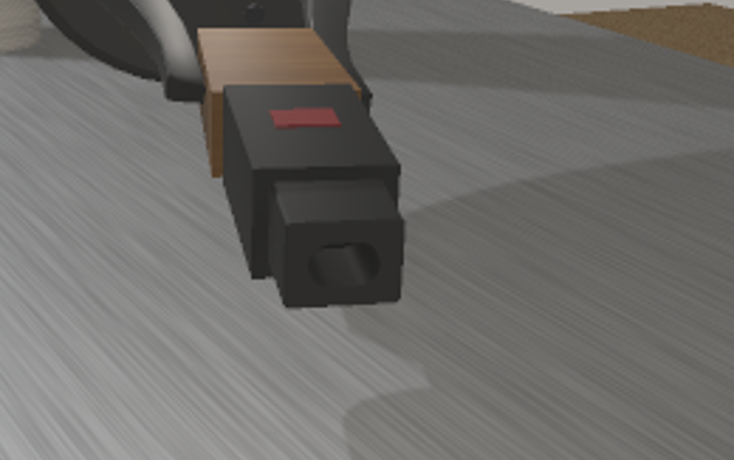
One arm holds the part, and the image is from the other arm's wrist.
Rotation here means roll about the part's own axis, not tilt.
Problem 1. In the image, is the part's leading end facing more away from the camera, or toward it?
toward
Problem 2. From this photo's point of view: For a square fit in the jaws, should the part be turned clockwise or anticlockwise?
clockwise
